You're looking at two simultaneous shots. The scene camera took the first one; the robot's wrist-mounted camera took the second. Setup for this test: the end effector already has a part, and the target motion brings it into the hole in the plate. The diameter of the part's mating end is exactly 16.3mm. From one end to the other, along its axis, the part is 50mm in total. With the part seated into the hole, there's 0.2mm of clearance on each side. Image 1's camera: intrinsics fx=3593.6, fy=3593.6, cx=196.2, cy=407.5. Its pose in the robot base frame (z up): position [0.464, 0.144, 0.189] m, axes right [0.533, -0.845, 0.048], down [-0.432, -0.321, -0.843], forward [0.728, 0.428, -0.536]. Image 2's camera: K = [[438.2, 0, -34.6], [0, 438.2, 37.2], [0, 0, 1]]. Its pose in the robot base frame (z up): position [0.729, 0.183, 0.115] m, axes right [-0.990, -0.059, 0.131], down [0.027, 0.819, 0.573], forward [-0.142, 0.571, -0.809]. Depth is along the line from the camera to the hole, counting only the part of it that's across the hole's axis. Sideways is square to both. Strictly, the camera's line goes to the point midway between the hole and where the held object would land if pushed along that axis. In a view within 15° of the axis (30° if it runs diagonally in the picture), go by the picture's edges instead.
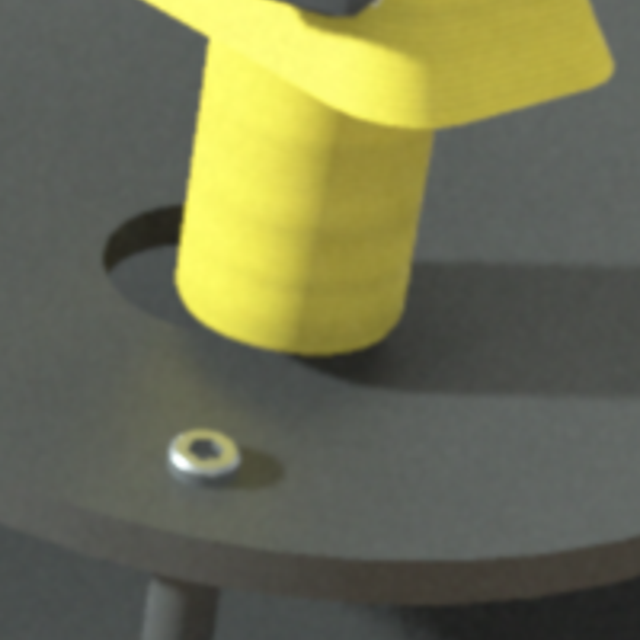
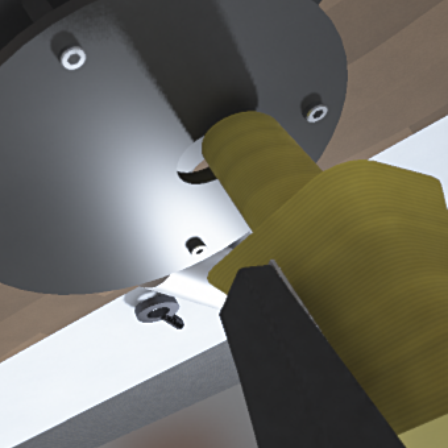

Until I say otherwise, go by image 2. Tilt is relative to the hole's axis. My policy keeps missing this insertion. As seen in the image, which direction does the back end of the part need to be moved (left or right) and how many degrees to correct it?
Right, 7 degrees

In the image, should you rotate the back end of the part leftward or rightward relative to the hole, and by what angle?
Rightward, 7°

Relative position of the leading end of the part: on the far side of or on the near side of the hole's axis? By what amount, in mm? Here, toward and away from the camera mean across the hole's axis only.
Near side, 3.4 mm

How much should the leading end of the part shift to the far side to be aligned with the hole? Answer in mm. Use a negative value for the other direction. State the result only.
3.4
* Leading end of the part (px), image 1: (288, 300)
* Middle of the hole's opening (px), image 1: (215, 266)
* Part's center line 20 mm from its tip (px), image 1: (329, 45)
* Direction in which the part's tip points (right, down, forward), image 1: [-0.13, 0.86, 0.49]
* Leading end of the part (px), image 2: (237, 138)
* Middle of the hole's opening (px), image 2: (211, 158)
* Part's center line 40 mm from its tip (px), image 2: (401, 348)
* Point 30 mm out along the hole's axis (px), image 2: (325, 287)
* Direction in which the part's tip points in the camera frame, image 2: [-0.05, -0.54, 0.84]
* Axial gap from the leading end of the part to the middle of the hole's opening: 1.8 mm
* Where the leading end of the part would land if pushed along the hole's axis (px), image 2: (231, 132)
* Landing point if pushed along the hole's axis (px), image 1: (285, 321)

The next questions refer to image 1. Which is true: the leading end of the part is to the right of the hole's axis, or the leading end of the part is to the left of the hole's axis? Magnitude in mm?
Right, 5.6 mm

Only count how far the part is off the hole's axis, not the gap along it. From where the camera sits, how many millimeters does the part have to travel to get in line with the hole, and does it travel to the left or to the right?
5.6 mm, to the left

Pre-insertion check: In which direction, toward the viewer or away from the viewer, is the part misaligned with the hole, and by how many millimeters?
Toward the viewer, 5.5 mm

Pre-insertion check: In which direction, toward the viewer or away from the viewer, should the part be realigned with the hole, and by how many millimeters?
Away from the viewer, 5.5 mm
